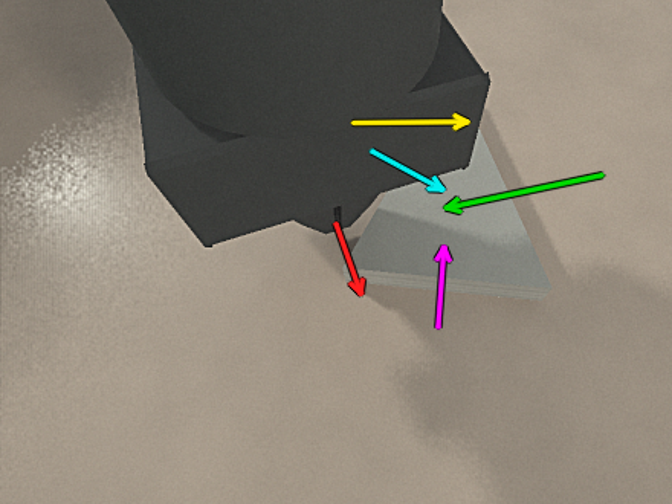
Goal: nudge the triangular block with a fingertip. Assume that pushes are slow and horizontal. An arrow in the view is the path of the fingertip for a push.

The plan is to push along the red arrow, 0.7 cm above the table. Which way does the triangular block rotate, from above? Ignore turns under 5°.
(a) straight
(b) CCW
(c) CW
b
